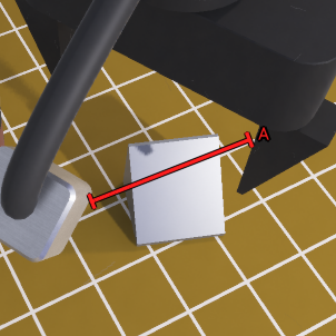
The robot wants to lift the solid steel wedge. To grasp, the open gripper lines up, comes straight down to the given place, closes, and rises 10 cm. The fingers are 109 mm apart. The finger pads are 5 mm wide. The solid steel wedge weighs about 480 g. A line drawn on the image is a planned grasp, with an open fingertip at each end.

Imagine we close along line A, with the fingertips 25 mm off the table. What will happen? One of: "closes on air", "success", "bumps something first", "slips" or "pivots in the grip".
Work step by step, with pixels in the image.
Open fingertips: (91, 201) and (249, 139)
Way in: clear.
The fingers overlap it by 19 mm from their tips.
Width at the pads: 57 mm
Once gripped, the pads press on it about 5° from head-on.
Weight: about 480 g
Center of mass: (173, 186), 9 mm horizontally from the middle of where it's gripped
The pads can hold that.
Answer: success
